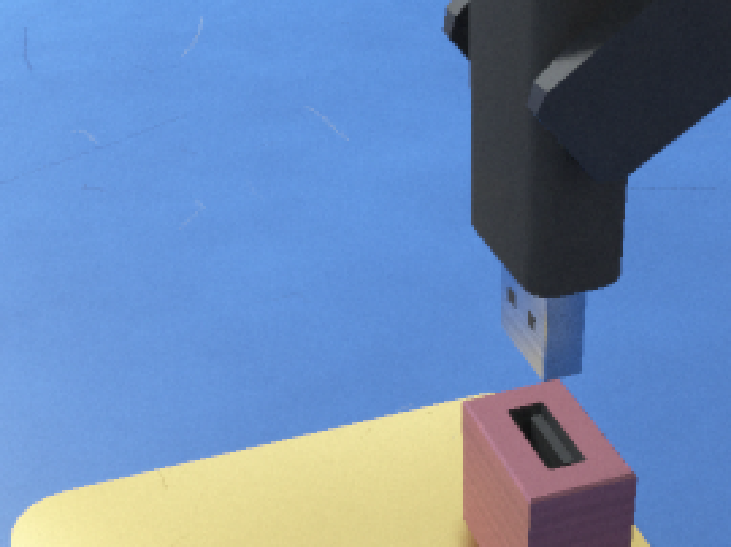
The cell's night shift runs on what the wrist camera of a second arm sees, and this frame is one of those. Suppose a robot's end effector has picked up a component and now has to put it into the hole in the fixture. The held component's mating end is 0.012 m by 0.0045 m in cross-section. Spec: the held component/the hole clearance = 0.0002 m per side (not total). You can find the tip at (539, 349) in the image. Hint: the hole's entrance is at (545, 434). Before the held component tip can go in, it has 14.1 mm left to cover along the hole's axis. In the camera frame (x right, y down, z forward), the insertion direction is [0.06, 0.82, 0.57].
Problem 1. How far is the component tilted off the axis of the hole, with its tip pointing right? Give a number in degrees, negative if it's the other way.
0.0
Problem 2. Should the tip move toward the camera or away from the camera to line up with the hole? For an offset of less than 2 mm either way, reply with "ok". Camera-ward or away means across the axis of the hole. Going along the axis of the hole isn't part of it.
Away
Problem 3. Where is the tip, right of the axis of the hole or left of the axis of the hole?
Left
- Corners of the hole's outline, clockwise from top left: (506, 410), (542, 401), (587, 460), (548, 470)
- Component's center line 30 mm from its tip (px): (548, 83)
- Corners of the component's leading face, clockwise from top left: (499, 326), (536, 318), (582, 374), (543, 383)
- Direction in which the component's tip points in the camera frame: [0.06, 0.82, 0.57]
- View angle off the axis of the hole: 52.4°
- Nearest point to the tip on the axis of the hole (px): (549, 333)
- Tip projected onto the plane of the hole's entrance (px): (536, 451)
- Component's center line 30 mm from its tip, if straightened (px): (548, 83)
